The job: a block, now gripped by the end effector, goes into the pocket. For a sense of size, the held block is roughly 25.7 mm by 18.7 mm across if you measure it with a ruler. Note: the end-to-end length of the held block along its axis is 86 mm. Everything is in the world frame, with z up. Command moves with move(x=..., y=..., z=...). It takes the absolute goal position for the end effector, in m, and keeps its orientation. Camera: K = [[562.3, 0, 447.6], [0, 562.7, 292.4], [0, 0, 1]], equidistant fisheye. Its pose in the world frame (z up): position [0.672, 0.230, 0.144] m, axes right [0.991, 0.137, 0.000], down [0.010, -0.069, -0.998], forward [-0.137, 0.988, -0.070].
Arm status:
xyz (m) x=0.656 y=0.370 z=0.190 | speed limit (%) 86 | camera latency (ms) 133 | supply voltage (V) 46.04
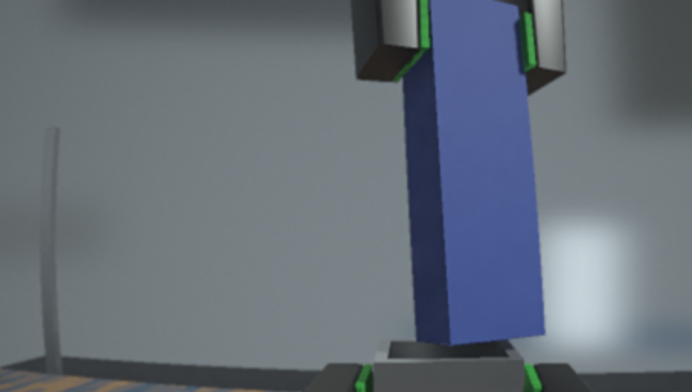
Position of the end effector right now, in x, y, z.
x=0.656 y=0.370 z=0.190
